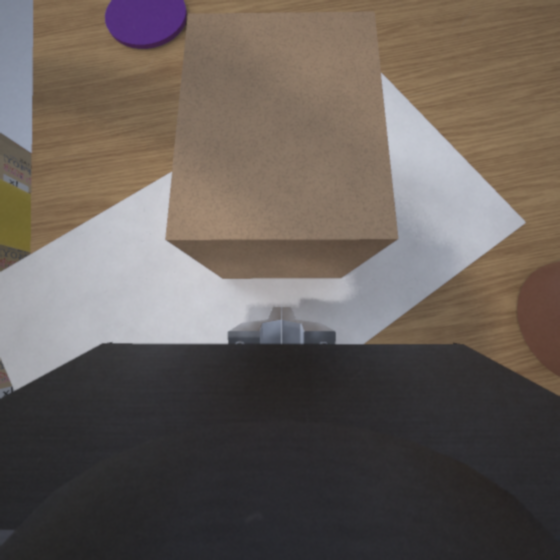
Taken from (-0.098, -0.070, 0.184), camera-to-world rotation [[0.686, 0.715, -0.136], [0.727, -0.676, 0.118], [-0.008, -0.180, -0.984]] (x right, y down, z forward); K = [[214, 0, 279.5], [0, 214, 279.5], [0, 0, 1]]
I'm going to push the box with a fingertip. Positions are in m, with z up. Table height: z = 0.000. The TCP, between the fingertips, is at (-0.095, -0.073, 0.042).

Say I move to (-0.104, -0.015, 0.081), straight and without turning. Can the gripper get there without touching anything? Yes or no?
No

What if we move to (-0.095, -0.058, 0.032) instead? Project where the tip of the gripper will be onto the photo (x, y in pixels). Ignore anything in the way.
(296, 310)

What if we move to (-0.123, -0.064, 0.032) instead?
(264, 287)

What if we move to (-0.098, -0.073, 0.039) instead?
(278, 321)

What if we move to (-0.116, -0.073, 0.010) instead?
(263, 304)

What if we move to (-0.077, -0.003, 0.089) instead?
(419, 251)

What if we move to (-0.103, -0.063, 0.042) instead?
(284, 306)
